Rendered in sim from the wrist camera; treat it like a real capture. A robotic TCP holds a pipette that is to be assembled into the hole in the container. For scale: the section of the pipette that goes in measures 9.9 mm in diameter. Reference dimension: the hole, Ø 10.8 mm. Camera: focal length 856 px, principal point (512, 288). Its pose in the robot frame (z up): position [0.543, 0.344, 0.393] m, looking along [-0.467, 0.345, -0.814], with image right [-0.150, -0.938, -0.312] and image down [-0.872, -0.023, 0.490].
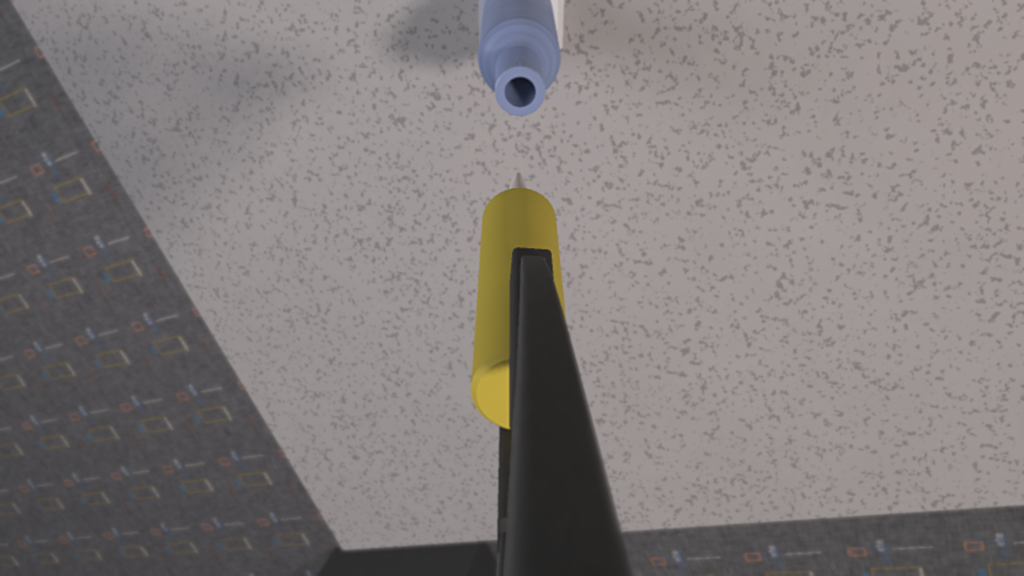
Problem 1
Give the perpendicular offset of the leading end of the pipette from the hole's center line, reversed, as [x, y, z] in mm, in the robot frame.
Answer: [-4.8, -0.3, -0.4]
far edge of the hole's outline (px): (520, 107)
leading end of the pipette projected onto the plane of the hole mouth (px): (516, 78)
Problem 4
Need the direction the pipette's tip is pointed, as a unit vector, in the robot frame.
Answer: [0.05, 0.31, -0.95]
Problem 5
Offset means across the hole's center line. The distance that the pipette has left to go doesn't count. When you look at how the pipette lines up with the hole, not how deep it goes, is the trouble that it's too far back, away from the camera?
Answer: No
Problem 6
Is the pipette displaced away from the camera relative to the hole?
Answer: No
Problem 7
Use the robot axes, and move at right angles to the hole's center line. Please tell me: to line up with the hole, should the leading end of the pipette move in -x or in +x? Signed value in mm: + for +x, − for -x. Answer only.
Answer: -5
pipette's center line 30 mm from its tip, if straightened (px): (519, 229)
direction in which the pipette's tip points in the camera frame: [0.00, -0.52, 0.86]
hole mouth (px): (520, 92)
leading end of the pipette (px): (518, 176)
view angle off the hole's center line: 18 deg
